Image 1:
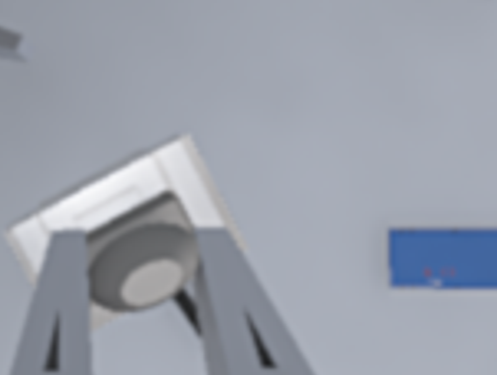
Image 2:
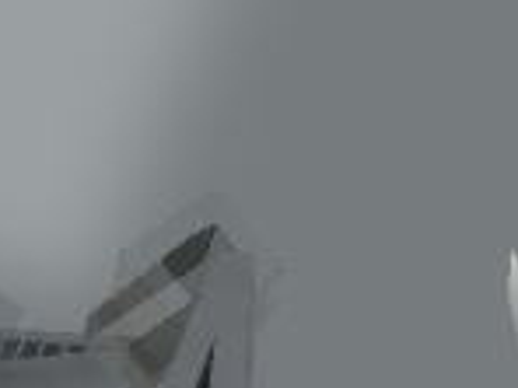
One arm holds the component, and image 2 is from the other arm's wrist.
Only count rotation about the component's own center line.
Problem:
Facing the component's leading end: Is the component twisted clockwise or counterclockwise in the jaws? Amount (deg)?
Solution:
Clockwise, 27°
